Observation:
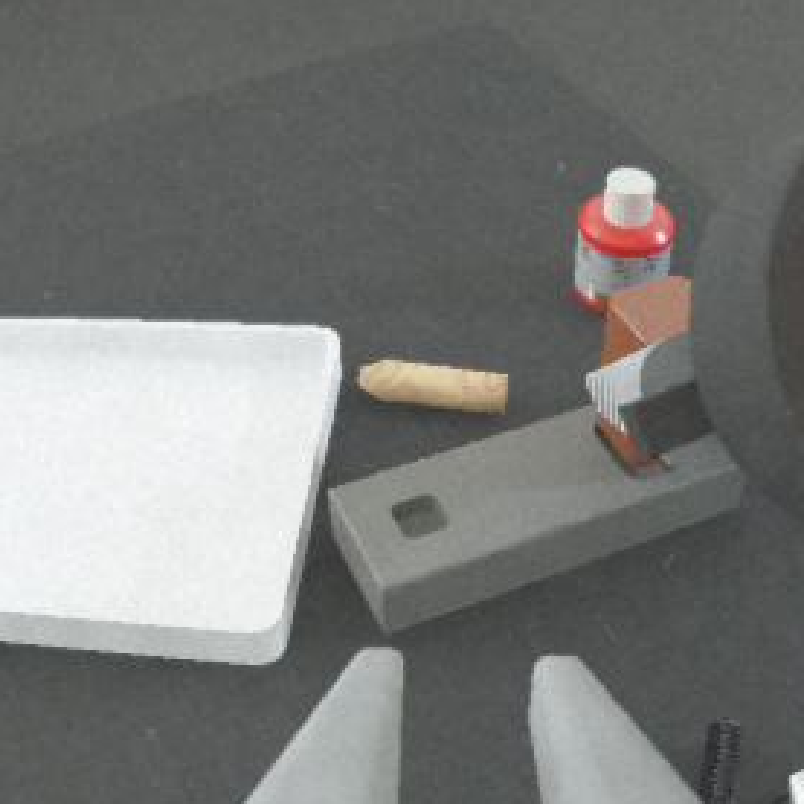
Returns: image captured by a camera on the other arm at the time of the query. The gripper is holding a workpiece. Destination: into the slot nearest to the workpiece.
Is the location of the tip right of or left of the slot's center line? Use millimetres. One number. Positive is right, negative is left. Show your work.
Tip at (651, 430), slot at (649, 439)
Gap along the axis ≈ 3.3 mm
Pushed straight in, it lands at (649, 439)
Its miss has a component of 0.2 px right
Scale that way ≈ 3.88 px/mm
Offset = 0.2 / 3.88 = 0.1 mm
Answer: 0.1
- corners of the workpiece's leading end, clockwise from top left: (592, 415), (664, 392), (710, 445), (635, 471)
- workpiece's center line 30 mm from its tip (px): (664, 339)
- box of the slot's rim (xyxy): [585, 397, 713, 484]
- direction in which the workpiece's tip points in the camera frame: [0.04, 0.67, 0.74]
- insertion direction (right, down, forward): [0.04, 0.67, 0.74]
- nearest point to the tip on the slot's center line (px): (650, 430)
